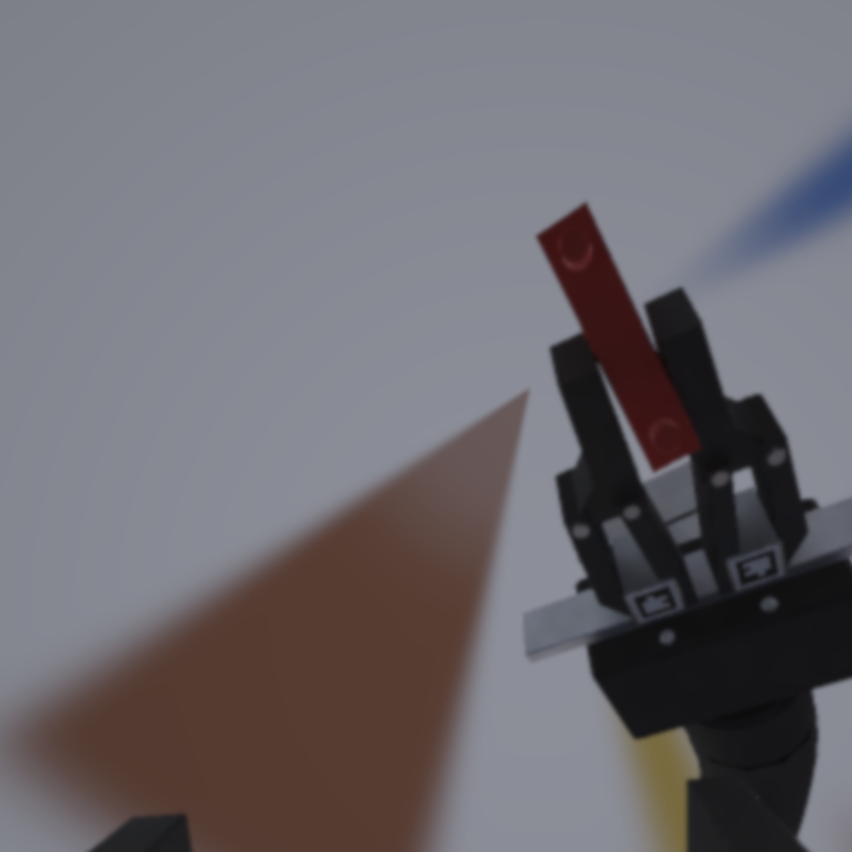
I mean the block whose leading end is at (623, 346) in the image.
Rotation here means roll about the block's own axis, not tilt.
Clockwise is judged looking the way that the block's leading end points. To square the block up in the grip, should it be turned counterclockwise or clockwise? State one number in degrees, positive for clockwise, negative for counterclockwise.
-7
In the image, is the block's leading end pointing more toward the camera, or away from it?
toward
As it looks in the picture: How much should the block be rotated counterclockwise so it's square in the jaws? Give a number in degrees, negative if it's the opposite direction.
-7
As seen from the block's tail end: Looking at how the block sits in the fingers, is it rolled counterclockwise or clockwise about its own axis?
clockwise
